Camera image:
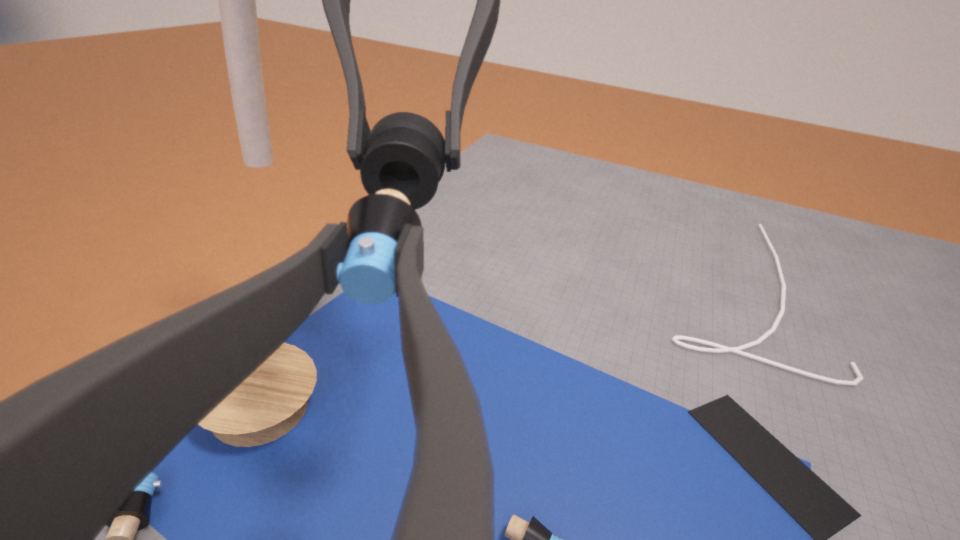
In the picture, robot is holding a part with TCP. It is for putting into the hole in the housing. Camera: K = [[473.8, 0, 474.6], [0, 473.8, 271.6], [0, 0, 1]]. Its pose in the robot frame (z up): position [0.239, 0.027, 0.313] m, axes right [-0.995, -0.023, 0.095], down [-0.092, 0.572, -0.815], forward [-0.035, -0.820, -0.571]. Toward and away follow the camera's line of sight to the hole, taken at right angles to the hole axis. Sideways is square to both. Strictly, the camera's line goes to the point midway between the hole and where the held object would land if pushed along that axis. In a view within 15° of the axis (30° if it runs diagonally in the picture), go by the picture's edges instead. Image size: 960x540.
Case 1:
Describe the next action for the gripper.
It's lined up and straight, so push it straight in.
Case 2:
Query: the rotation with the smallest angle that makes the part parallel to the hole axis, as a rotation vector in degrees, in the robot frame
[0, 0, 0]
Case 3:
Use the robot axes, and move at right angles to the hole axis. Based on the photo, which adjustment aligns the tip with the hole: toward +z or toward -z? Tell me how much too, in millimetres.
-z, 0.5 mm
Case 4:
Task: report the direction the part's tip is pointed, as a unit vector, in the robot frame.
[0.01, -1.00, 0.09]
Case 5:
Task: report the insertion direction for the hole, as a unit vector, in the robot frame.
[0.01, -1.00, 0.09]
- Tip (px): (390, 206)
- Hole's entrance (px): (399, 178)
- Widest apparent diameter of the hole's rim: 41 px
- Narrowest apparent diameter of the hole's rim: 35 px
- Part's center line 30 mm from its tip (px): (373, 264)
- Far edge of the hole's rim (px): (394, 195)
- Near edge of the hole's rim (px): (404, 161)
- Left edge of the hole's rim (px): (379, 172)
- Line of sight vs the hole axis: 30.7°
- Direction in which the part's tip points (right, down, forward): [0.02, -0.64, 0.76]
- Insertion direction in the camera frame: [0.02, -0.64, 0.76]
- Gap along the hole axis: 18.8 mm
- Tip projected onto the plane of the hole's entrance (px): (399, 177)
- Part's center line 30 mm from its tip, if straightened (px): (373, 264)
